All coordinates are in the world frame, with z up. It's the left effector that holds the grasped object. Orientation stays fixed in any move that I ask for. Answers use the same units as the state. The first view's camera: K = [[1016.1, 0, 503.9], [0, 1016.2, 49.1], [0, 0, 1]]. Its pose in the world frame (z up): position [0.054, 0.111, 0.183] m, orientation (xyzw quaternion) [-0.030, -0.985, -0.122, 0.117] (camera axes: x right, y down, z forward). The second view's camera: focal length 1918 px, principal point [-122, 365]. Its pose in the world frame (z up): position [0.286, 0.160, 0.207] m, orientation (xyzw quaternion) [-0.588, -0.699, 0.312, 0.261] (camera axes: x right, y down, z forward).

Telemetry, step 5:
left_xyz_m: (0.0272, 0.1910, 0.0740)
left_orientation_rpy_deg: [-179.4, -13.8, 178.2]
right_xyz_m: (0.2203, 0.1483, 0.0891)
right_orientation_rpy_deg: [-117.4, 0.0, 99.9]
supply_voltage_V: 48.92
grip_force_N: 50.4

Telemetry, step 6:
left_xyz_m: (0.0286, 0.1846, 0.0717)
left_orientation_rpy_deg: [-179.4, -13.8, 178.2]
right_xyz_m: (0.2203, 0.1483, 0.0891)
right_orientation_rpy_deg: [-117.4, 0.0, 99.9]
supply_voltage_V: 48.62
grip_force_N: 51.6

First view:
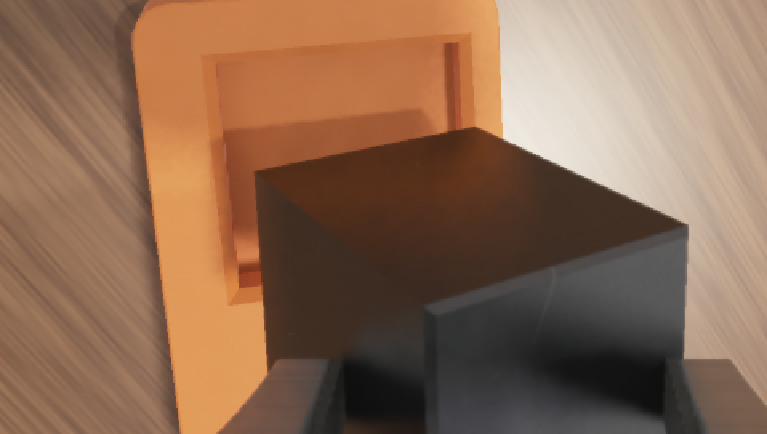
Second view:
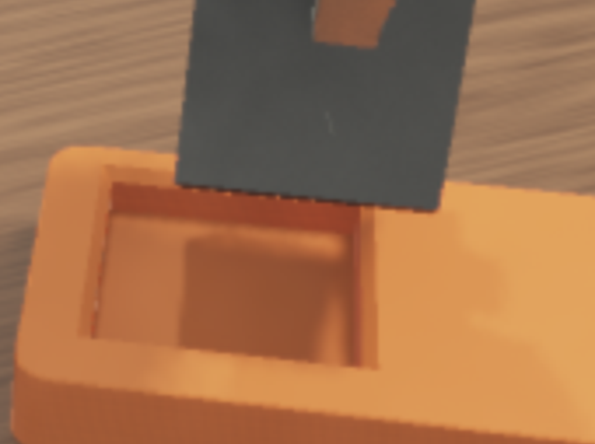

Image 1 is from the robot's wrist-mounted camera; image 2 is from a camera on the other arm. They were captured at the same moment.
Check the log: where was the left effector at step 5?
(0.0272, 0.1910, 0.0740)
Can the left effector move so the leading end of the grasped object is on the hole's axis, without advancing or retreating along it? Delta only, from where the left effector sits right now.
(0.0016, -0.0085, 0.0000)
